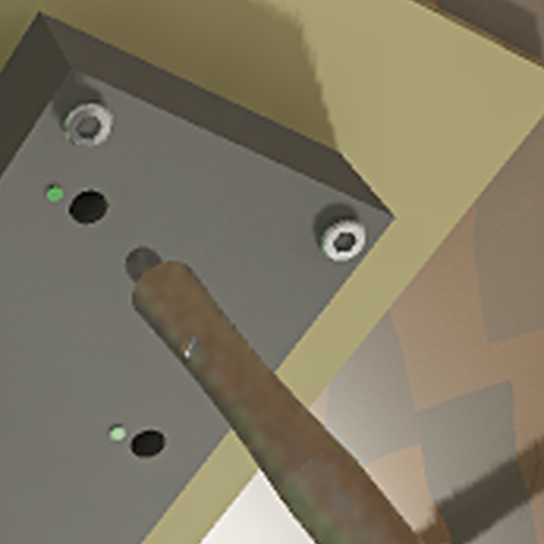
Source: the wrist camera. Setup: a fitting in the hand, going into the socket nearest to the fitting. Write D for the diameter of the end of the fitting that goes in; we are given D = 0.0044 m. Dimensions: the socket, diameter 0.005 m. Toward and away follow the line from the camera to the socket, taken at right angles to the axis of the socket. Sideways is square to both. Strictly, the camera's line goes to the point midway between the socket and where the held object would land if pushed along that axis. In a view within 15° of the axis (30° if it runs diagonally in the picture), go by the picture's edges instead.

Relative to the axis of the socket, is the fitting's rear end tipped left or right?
right
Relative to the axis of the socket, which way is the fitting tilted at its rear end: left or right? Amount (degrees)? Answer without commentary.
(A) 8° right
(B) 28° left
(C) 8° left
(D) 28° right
A
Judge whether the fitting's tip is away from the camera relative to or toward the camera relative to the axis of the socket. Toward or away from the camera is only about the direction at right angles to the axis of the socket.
away
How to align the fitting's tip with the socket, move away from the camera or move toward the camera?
toward
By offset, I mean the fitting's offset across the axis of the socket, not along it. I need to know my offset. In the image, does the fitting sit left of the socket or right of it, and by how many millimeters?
Right of it, 3 mm
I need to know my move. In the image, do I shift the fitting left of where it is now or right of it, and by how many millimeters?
Left of it, 3 mm
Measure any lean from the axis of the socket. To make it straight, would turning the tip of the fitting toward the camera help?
No
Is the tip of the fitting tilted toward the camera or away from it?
toward
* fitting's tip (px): (139, 260)
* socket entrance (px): (88, 207)
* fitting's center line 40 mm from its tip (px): (326, 490)
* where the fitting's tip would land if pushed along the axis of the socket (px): (112, 208)
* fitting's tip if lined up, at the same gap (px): (114, 259)
